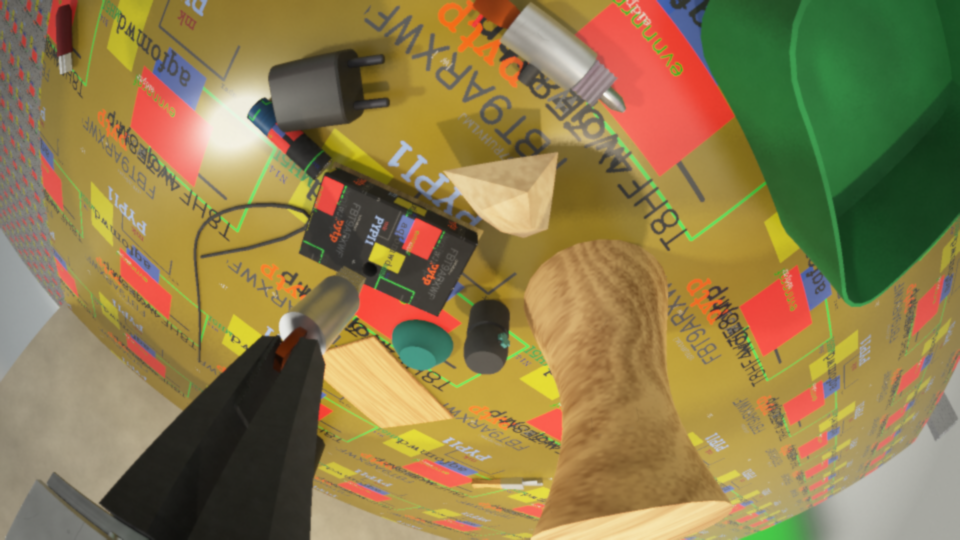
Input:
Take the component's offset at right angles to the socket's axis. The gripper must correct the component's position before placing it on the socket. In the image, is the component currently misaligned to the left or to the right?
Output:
To the left

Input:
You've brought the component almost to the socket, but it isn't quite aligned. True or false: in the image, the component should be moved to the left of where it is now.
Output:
False

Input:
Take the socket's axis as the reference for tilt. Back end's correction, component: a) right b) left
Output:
a

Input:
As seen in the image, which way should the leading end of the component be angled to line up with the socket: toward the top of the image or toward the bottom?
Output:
top

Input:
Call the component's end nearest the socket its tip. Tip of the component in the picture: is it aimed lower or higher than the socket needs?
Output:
lower

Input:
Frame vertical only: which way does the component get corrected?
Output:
Toward the top
